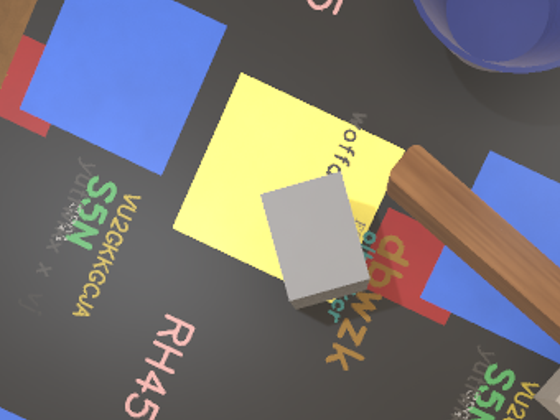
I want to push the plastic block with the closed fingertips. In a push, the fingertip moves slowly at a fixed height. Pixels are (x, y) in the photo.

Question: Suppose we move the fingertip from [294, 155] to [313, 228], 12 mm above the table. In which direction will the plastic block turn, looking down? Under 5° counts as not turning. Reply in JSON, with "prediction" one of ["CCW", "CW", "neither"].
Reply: {"prediction": "neither"}
